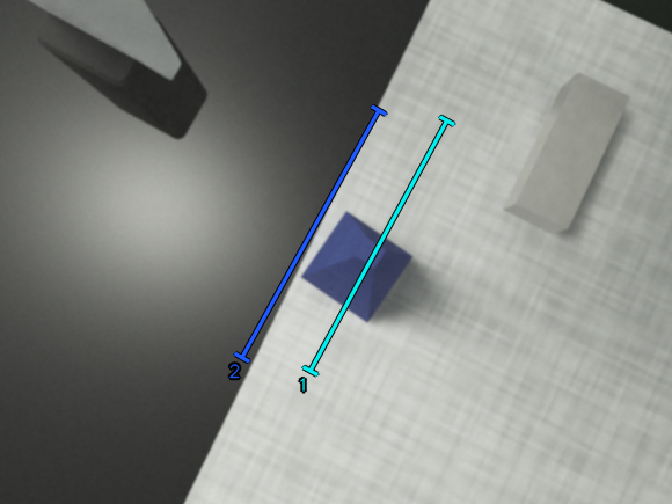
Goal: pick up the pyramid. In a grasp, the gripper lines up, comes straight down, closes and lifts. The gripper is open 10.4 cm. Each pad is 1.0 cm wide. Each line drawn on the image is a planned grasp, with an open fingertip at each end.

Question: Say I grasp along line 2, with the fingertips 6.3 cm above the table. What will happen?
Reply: The fingers miss it, and close on air.
